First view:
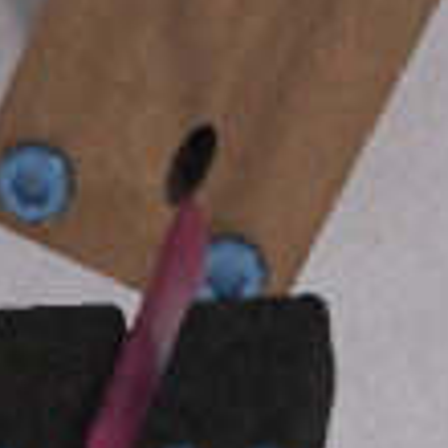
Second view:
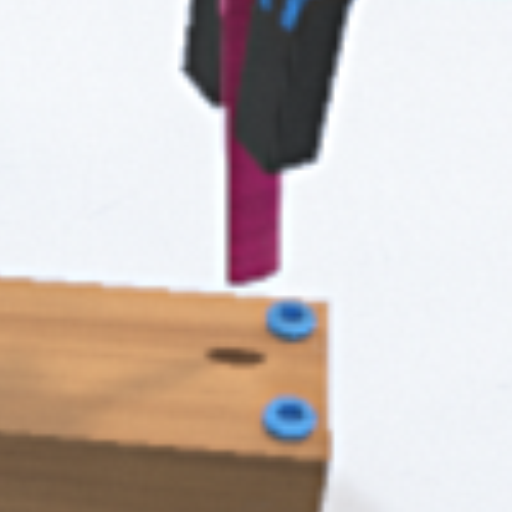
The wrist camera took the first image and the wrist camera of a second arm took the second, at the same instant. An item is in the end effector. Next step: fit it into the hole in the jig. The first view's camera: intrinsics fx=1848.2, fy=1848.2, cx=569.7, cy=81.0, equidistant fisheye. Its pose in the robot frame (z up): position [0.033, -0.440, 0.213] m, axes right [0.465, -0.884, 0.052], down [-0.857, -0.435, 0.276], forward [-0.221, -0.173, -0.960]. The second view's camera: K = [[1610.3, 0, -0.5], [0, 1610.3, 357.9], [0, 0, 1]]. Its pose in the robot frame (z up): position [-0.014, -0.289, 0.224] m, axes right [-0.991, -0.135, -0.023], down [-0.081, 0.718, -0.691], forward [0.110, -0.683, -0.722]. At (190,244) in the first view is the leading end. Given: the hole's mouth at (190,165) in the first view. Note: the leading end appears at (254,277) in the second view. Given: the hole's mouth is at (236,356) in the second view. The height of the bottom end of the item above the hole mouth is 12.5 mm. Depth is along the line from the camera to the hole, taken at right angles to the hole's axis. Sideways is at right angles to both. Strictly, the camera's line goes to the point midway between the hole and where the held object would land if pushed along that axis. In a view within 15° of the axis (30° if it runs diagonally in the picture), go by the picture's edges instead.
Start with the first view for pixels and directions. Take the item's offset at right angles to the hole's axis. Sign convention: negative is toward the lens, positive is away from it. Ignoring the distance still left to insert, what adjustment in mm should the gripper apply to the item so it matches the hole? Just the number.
-1
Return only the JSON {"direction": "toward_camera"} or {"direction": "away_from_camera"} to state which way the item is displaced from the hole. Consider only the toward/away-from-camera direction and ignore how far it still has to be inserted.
{"direction": "away_from_camera"}
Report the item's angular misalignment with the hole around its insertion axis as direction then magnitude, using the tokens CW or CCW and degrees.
CCW 26.8
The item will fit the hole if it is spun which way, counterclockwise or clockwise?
clockwise
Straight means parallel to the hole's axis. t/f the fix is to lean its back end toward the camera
false
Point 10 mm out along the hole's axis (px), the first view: (172,206)
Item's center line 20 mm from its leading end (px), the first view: (161,329)
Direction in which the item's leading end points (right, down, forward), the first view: [-0.10, -0.20, 0.97]
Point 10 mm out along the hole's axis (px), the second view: (242,303)
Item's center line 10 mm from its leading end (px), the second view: (254,218)
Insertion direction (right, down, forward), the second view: [0.02, 0.69, 0.72]
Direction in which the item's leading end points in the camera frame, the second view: [0.11, 0.70, 0.71]
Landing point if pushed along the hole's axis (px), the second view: (245,344)
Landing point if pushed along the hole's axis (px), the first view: (211,191)
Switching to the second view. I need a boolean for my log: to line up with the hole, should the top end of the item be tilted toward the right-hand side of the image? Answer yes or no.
yes
